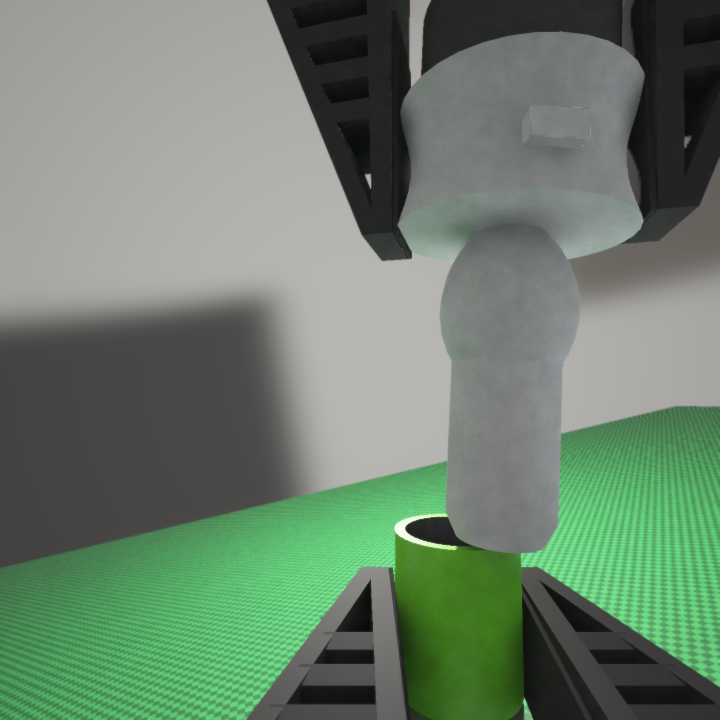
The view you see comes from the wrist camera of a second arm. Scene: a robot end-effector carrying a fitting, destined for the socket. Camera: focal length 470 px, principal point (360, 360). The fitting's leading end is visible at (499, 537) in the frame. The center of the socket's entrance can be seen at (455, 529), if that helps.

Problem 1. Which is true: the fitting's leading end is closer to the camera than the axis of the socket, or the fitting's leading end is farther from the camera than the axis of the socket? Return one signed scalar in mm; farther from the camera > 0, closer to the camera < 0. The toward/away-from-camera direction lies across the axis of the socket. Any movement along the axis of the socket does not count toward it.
-3.6

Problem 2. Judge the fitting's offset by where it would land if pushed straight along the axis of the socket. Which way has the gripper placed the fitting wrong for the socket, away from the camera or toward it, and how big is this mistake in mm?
Toward the camera, 3.6 mm.

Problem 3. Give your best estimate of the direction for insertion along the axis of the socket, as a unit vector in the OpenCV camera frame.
[0.00, 1.00, -0.07]

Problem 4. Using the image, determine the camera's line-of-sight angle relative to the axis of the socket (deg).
74

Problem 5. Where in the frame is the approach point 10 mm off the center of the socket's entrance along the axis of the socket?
(454, 452)

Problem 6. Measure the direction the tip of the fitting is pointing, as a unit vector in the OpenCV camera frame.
[-0.05, 1.00, -0.05]

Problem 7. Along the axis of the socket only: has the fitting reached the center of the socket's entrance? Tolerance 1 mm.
yes

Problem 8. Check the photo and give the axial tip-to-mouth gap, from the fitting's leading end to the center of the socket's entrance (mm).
0.4

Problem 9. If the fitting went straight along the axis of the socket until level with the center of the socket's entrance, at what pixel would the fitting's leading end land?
(499, 541)

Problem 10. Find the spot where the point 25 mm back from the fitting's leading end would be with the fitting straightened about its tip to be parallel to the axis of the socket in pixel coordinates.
(495, 332)
